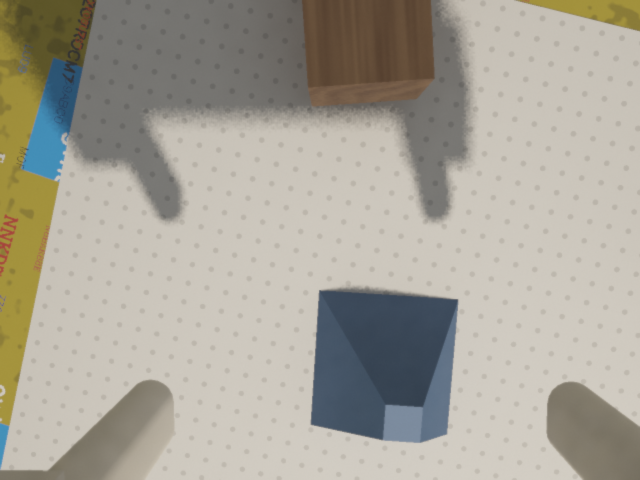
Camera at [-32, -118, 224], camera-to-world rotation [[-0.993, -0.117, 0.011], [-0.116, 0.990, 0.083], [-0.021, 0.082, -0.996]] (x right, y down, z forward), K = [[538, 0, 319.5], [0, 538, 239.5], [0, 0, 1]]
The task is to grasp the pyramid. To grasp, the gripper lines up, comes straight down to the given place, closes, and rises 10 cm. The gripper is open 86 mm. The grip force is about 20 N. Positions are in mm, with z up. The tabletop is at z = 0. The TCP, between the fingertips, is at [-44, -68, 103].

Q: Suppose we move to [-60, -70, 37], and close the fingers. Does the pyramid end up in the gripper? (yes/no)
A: no

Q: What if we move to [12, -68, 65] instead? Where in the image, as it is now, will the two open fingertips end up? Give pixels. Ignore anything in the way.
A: [27, 341] and [309, 342]

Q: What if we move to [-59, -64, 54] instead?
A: [262, 370] and [530, 371]

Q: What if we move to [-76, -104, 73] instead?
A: [327, 263] and [635, 262]

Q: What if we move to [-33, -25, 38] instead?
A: [184, 452] and [423, 454]

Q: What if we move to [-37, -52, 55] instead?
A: [190, 400] and [456, 402]

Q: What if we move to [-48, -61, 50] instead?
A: [229, 373] and [489, 374]
